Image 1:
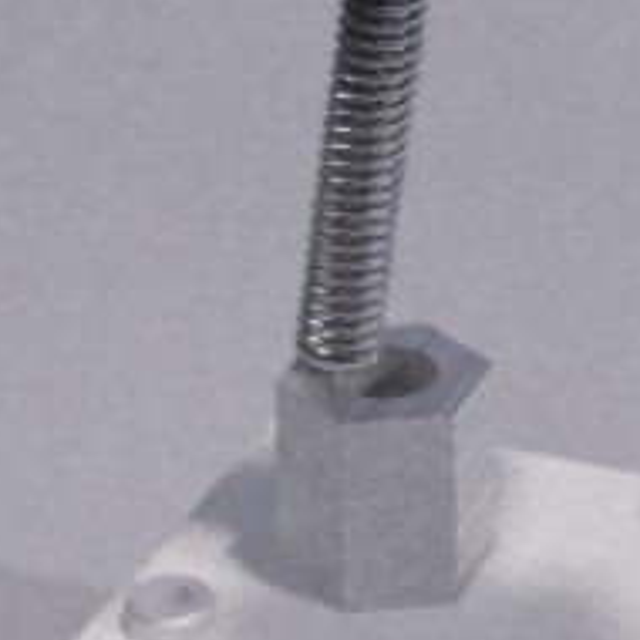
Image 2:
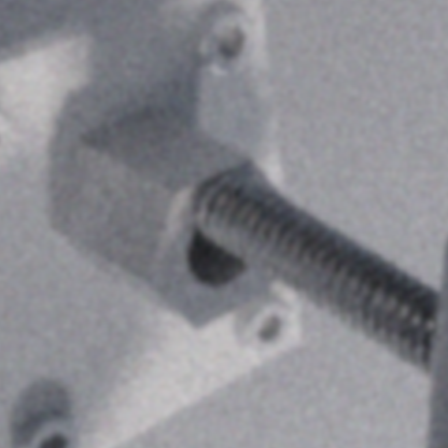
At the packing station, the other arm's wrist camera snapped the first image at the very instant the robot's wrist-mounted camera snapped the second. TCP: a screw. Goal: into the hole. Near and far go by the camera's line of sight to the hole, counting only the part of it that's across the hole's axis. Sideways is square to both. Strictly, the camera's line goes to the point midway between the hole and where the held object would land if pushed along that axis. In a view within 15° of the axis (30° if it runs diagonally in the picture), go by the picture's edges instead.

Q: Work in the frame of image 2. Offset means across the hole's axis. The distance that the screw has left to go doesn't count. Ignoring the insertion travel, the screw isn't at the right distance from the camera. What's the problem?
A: It's too close to the camera.

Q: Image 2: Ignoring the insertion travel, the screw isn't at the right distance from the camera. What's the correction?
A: Move it farther from the camera.

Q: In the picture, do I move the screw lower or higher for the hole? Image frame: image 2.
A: Move it lower in the picture.

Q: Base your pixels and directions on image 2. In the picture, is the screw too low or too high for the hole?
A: It's too high in the picture.

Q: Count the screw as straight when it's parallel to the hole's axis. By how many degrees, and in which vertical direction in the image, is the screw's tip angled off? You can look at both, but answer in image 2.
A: 2° up

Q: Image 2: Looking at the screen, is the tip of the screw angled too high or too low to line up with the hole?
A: Too high

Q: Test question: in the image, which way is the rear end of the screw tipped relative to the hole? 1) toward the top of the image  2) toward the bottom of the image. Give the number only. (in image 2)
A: 2

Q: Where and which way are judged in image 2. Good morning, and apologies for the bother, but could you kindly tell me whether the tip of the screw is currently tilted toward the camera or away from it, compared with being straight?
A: Toward
